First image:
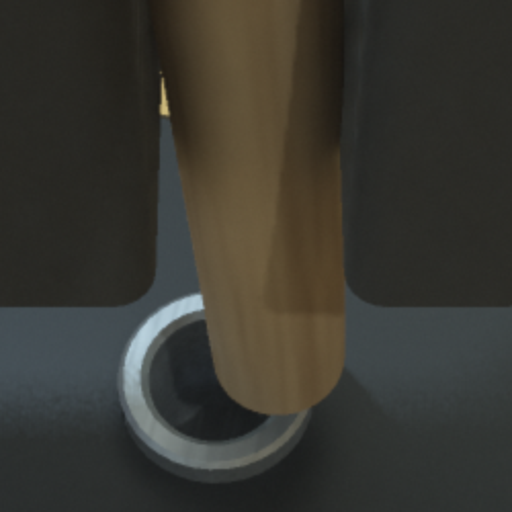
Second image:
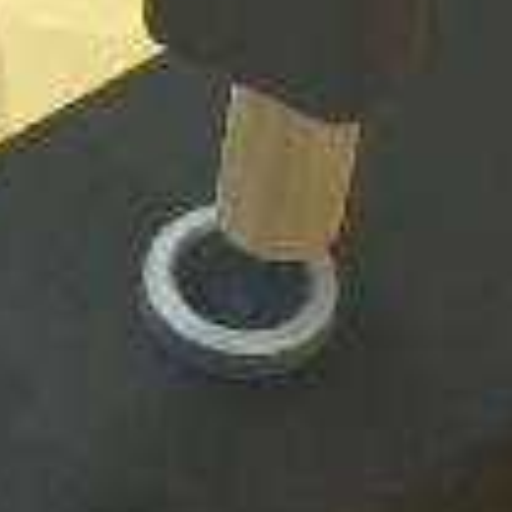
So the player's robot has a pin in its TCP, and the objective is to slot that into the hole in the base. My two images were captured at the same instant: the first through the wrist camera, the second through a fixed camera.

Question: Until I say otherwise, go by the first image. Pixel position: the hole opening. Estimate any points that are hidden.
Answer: [215, 375]
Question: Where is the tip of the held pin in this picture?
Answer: [278, 354]
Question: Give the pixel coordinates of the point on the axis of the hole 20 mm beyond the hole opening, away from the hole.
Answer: [202, 222]
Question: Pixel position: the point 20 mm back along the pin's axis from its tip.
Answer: [264, 194]
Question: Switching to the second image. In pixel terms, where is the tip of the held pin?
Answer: [278, 210]
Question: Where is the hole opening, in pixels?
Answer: [243, 273]
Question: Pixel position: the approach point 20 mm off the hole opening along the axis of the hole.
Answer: [282, 68]
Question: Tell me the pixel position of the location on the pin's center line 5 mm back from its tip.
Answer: [286, 162]
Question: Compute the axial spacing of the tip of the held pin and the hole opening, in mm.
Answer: 2
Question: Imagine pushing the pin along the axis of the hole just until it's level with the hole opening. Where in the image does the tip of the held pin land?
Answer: [273, 234]
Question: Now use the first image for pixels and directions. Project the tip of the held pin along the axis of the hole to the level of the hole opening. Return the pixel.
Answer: [278, 370]
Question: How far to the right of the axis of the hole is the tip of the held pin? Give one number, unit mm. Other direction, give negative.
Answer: 4
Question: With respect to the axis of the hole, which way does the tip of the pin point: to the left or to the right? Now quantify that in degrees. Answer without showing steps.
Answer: 2 deg right
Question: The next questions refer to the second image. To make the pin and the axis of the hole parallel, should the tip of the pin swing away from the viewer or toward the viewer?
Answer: toward
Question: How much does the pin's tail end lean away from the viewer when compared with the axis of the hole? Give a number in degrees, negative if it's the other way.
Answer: -2
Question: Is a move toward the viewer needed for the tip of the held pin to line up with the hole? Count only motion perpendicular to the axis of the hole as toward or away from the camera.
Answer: yes
